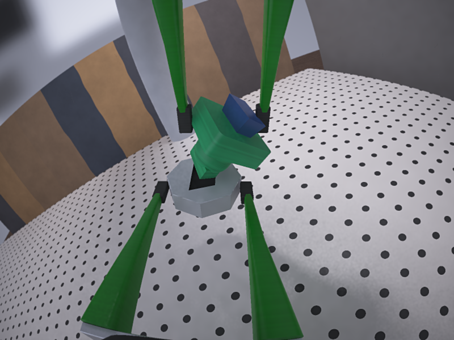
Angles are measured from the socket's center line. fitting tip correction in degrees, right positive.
34.3

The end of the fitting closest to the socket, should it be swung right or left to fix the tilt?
It should be swung right.

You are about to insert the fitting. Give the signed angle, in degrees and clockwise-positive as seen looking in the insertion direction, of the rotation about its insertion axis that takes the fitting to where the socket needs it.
+24.1°

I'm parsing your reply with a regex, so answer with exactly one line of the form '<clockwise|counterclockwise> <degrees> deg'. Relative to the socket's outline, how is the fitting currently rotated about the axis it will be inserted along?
counterclockwise 24.1 deg
